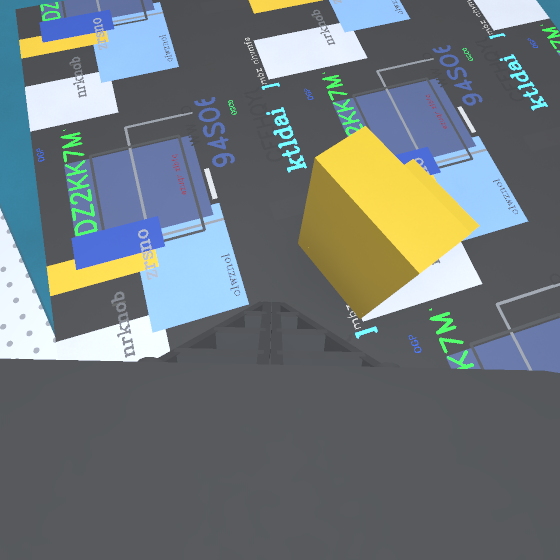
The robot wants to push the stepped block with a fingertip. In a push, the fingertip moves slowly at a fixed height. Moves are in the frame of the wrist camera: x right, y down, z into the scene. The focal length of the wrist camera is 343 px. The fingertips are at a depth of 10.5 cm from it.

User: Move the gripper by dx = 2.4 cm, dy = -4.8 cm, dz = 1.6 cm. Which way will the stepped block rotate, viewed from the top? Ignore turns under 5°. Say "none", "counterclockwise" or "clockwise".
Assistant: clockwise

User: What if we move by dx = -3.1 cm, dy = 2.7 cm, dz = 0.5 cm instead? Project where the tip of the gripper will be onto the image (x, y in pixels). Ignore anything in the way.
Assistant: [175, 393]

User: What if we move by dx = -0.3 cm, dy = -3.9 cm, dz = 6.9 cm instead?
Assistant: [268, 221]
